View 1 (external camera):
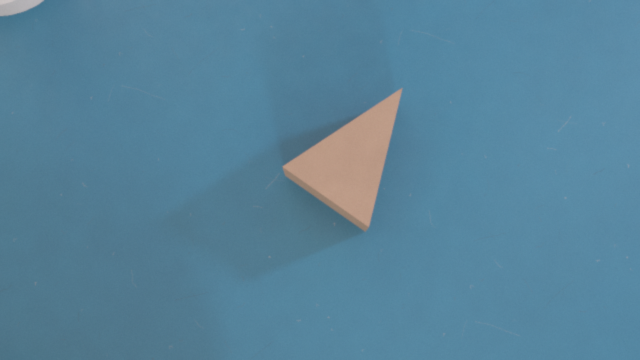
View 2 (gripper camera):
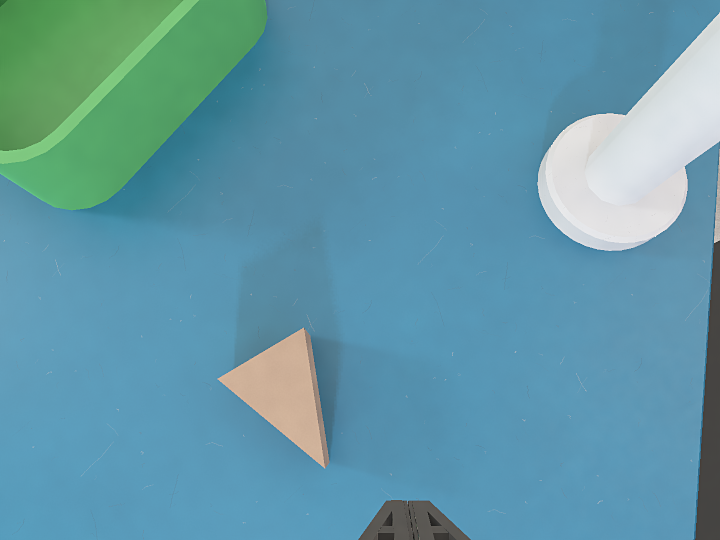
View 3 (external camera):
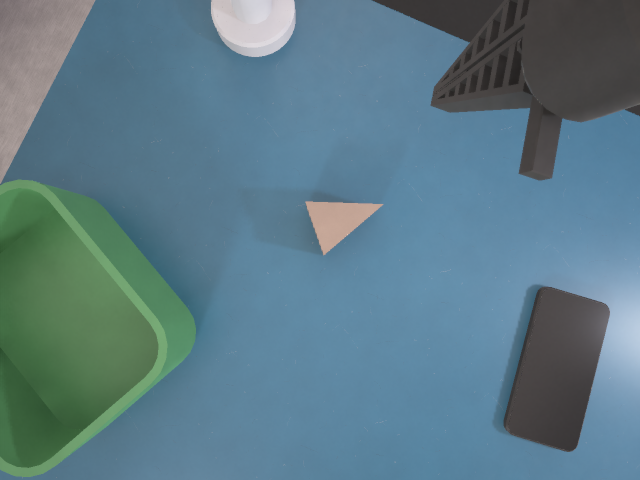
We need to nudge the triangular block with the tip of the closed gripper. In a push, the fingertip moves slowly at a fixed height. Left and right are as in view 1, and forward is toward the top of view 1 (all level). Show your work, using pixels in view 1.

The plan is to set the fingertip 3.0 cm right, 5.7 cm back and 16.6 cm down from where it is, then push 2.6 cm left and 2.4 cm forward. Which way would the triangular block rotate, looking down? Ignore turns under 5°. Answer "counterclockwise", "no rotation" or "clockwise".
Center of mass: [350, 164]
Path: [428, 140] to [380, 97]
Looking along the push, its line passes 3.8 cm right of the center of mass.
Pushing on the right turns it counterclockwise.
Answer: counterclockwise
